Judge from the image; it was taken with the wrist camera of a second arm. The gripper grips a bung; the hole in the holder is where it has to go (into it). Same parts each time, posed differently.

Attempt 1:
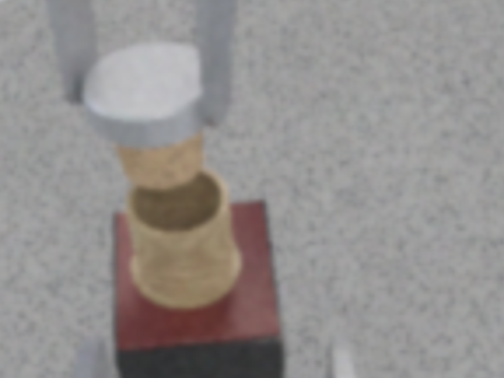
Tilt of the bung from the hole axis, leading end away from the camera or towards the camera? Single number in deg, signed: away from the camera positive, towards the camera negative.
-6

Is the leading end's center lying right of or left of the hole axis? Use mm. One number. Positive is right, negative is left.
-2.6

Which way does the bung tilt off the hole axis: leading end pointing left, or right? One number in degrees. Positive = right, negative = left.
+2

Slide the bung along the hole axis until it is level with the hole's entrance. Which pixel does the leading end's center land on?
(166, 184)

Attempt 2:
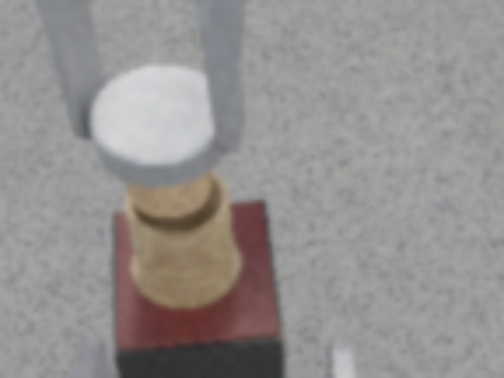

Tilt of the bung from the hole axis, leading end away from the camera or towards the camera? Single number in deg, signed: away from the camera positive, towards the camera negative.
+3

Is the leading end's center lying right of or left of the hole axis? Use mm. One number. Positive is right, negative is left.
-1.6

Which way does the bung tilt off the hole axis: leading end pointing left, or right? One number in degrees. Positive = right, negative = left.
0

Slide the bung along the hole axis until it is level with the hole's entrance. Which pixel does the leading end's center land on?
(173, 208)

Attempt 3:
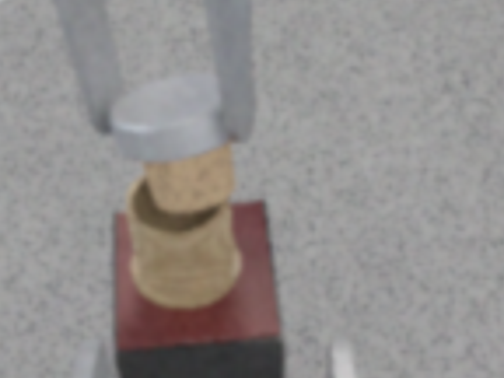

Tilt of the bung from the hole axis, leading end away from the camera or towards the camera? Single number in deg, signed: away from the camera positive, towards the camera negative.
-19

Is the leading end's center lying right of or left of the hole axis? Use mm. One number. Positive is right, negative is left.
+5.6

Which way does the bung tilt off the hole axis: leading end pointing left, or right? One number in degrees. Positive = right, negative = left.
+6

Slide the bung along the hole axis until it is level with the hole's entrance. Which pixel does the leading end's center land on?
(196, 202)

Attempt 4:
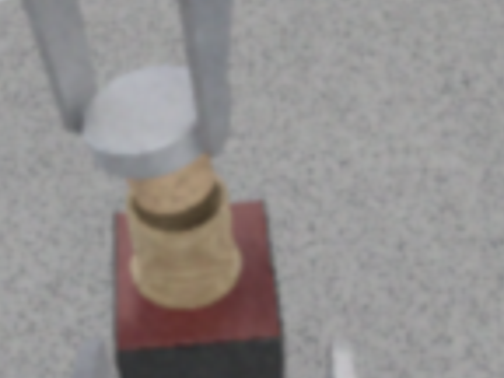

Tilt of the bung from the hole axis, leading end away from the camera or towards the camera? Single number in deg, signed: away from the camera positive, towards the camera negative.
-4

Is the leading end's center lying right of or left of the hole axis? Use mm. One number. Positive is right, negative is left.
-0.1

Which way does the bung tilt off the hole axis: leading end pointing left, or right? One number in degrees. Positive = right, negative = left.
+10

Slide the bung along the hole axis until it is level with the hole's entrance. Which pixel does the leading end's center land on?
(176, 199)

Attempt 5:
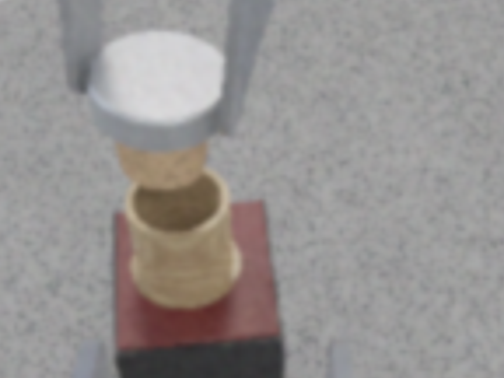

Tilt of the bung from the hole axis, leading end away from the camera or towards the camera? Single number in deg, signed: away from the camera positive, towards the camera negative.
0

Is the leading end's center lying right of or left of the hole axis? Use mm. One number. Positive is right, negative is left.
-2.5

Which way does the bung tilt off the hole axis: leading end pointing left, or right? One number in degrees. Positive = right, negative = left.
-5

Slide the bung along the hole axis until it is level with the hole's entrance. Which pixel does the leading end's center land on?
(170, 212)

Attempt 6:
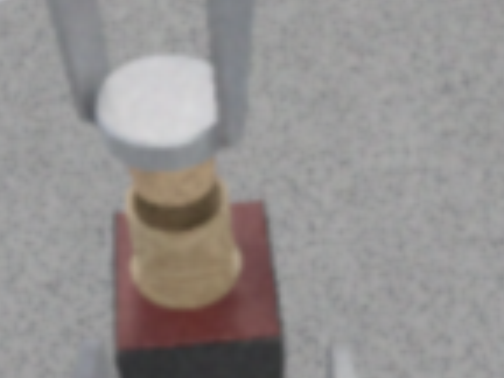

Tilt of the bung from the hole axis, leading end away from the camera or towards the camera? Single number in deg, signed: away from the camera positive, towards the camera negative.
0

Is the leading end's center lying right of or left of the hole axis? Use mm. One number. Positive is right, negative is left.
0.0

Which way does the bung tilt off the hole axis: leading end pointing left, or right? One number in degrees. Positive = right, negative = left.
0

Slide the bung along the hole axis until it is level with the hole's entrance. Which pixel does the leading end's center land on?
(177, 199)

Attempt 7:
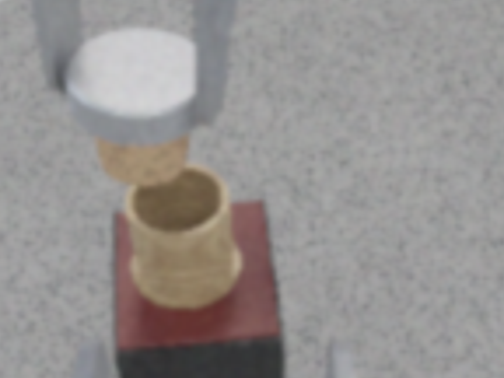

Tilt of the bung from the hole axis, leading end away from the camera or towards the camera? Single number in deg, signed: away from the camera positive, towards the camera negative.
-2

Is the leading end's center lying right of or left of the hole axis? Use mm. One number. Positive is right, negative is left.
-7.7

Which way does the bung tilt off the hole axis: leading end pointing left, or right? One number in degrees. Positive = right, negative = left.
-5

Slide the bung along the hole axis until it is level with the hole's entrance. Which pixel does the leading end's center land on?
(153, 213)
